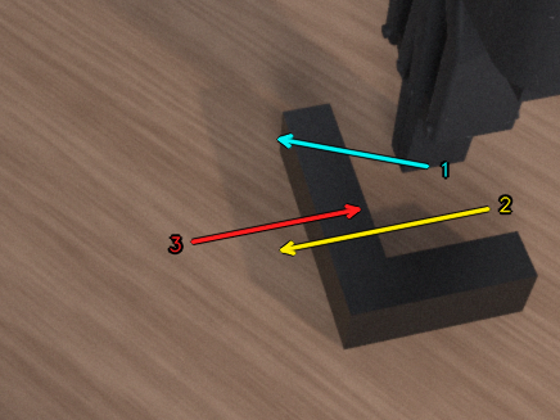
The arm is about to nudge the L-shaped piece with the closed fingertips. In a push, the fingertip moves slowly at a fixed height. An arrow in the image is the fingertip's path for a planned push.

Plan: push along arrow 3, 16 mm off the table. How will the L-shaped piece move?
It slides, and turns clockwise by about 15° (seen from above).
